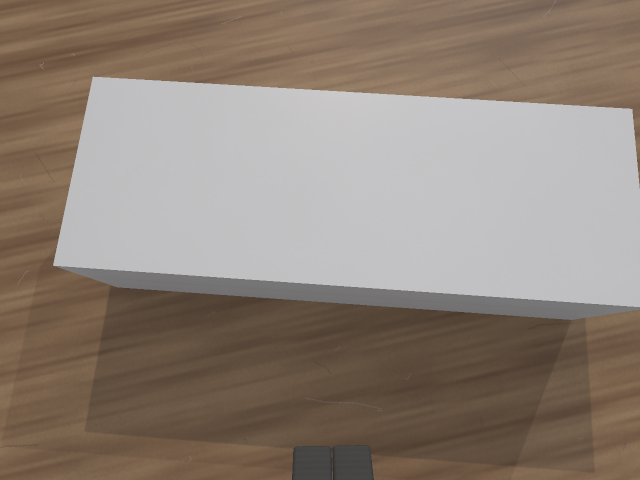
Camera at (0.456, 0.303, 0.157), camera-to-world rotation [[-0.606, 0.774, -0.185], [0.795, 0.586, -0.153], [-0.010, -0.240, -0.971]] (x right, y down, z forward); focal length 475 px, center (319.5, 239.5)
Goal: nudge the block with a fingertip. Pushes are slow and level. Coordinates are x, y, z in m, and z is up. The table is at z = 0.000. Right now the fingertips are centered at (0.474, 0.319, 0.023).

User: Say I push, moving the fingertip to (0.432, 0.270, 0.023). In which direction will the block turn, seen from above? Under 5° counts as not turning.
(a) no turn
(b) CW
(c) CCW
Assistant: b

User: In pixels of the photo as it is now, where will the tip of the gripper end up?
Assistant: (286, 221)

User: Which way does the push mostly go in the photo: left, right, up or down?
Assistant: up

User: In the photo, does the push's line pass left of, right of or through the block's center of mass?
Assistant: Left of it

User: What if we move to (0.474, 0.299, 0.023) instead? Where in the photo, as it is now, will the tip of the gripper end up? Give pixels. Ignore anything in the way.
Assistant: (271, 403)
